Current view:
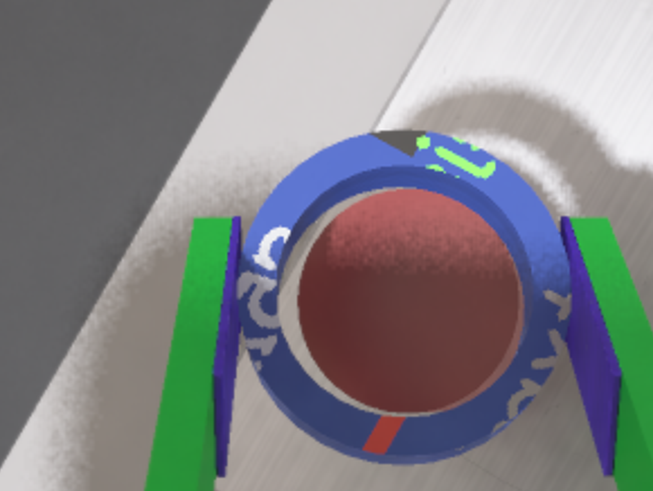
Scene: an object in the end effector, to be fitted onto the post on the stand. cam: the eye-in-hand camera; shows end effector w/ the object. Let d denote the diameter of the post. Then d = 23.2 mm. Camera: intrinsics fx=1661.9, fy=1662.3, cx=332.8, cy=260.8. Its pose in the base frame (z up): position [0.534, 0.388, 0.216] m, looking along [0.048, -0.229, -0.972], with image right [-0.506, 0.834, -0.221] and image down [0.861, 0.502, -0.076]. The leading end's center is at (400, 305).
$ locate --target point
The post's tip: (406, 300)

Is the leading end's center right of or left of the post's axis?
right

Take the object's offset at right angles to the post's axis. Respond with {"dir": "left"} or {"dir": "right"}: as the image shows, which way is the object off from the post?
{"dir": "right"}

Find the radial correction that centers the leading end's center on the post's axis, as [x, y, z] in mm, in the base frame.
[-0.2, -1.7, 0.0]
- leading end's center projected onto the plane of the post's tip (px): (419, 310)

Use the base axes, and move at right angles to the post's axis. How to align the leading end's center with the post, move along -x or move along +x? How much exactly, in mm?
0.2 mm -x
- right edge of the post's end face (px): (518, 299)

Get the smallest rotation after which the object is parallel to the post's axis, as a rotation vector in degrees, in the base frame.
[6, 15, 0]
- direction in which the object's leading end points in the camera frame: [0.00, 0.24, 0.97]
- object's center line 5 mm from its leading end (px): (403, 294)

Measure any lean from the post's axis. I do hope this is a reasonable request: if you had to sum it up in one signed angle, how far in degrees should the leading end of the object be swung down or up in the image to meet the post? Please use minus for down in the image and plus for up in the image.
+9°

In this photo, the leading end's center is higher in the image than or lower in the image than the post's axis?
lower
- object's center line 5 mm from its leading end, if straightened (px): (391, 303)
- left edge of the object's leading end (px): (241, 300)

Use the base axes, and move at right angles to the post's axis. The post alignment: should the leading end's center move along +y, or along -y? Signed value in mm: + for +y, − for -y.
-1.7

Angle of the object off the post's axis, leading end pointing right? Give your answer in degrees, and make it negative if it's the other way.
-13

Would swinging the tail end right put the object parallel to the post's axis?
no
